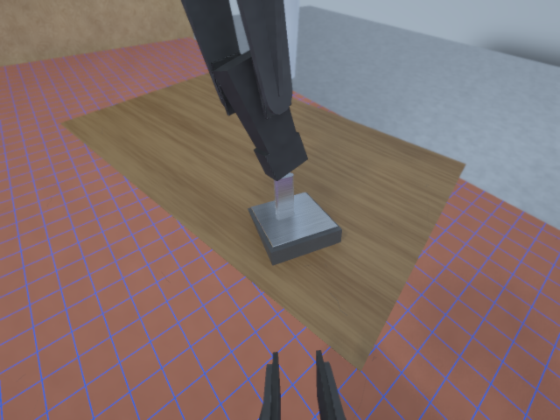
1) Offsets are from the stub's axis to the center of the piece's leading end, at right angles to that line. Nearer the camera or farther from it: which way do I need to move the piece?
Farther from it.
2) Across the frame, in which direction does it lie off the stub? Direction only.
right
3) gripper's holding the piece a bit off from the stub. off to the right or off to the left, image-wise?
to the right
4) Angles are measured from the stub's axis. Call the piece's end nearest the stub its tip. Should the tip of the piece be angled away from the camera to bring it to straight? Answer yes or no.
no
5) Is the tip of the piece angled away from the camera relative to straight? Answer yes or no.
yes
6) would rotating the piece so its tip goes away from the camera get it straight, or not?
no
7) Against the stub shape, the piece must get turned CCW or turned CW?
CW
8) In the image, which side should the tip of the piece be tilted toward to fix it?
Left
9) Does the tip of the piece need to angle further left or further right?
Further left
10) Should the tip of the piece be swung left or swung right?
It should be swung left.
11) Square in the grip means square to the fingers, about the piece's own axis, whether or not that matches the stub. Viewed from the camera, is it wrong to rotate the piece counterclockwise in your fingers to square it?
No
